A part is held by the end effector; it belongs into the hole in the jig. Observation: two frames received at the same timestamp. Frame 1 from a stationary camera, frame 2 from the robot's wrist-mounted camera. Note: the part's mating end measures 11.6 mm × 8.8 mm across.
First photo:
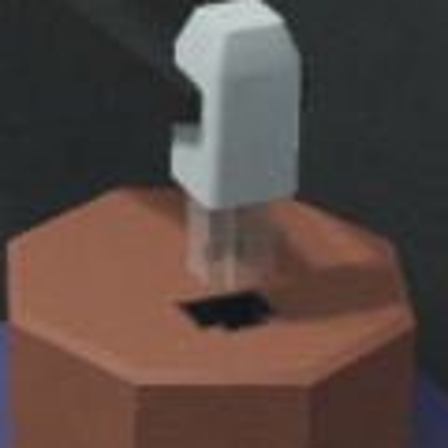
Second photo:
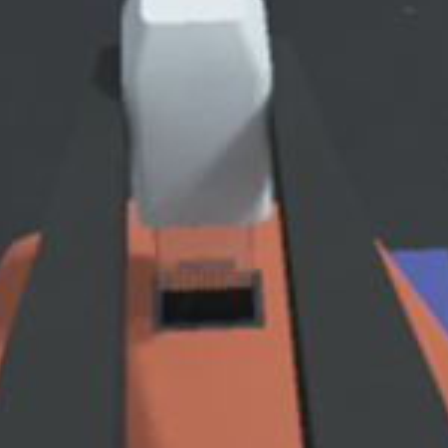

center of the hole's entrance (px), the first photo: (228, 308)
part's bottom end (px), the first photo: (230, 273)
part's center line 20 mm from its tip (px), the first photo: (234, 156)
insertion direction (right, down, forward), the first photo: [0.01, 0.94, 0.33]
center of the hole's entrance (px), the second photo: (208, 300)
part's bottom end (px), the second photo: (204, 268)
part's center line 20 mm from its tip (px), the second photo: (199, 153)
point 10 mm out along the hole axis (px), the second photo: (205, 247)
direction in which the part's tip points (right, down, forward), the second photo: [0.04, 0.80, 0.60]
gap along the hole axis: 6 mm
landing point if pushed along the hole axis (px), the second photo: (206, 300)
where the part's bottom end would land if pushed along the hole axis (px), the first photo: (229, 308)
